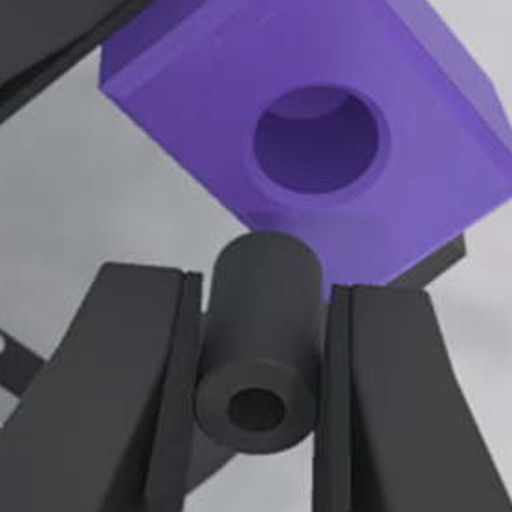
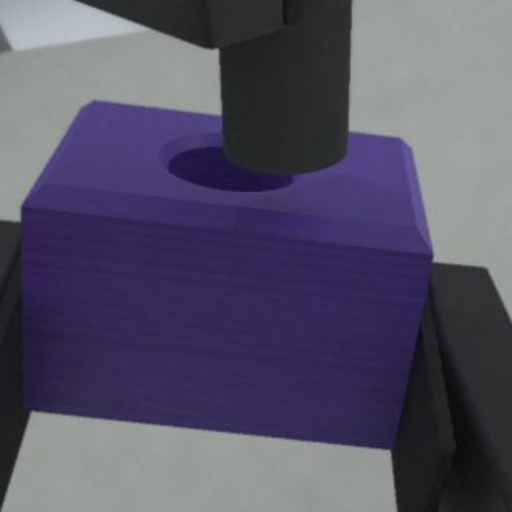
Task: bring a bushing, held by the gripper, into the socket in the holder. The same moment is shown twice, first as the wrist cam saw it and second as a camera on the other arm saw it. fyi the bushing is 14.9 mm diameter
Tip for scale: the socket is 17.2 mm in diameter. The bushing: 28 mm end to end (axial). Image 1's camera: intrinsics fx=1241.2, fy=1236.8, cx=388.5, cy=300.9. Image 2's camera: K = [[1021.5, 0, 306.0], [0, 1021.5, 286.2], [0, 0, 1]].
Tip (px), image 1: (268, 276)
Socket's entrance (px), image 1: (317, 147)
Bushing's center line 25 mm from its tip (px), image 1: (257, 392)
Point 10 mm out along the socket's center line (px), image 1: (325, 187)
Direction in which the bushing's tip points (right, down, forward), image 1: [-0.03, -0.57, 0.82]
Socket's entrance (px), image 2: (232, 160)
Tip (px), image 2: (285, 147)
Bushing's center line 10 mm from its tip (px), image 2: (284, 66)
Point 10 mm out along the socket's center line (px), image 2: (238, 90)
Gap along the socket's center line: 9 mm
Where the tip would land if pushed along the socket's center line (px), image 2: (277, 213)
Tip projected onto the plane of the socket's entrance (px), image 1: (263, 239)
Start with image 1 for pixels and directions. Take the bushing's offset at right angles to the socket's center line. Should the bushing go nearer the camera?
Yes
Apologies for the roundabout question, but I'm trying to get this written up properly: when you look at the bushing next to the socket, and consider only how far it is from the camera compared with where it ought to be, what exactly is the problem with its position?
It's too far from the camera
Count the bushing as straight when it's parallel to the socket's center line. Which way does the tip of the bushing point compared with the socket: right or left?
Right
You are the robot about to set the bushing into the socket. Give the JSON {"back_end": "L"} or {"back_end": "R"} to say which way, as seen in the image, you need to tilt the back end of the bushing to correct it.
{"back_end": "R"}
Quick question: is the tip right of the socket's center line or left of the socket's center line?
Left
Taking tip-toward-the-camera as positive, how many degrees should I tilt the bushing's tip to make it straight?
4 degrees
